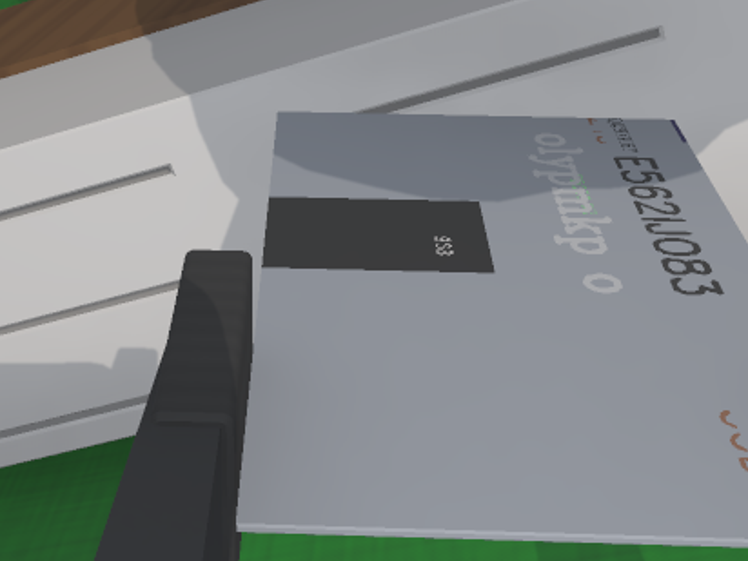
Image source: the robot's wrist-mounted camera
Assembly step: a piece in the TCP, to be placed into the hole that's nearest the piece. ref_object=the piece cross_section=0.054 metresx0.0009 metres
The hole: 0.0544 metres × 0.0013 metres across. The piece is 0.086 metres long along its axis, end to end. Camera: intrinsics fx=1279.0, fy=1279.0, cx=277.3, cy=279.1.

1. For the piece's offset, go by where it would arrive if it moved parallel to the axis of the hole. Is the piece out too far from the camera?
Yes

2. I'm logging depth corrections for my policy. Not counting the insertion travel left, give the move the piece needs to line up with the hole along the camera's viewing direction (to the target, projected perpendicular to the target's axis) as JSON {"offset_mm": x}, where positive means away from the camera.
{"offset_mm": -2}

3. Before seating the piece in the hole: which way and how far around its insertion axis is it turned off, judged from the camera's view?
clockwise 18°

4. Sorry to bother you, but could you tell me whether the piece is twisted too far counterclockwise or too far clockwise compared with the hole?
Clockwise

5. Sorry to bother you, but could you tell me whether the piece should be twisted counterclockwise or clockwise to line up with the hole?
Counterclockwise
